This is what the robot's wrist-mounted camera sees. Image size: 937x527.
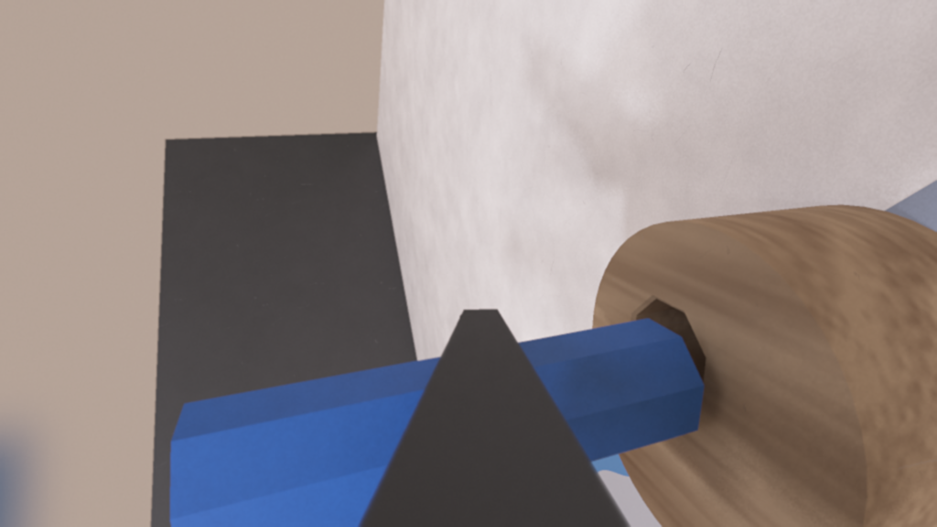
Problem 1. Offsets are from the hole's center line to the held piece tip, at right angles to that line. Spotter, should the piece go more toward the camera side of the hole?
No
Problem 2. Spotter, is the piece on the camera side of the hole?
Yes
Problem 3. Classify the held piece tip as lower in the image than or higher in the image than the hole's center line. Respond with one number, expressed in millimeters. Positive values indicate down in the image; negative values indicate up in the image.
5.5
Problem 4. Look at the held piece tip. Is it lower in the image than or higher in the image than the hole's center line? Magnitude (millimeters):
5.5 mm lower
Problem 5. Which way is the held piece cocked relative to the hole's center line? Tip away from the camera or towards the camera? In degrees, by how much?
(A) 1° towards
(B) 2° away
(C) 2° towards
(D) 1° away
B
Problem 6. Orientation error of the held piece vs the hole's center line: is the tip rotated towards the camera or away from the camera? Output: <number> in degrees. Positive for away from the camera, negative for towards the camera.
2
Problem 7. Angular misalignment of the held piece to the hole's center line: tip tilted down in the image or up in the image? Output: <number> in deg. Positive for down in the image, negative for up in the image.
-1
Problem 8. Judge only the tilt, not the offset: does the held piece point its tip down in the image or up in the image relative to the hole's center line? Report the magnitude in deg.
1° up
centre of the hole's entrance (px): [663, 354]
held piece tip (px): [658, 378]
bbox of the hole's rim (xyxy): [631, 301, 702, 409]
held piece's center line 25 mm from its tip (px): [569, 399]
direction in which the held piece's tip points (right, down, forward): [0.94, -0.11, 0.33]
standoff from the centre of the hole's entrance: 8.6 mm
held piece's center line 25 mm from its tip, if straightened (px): [566, 397]
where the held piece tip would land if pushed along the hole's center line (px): [687, 372]
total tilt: 3°
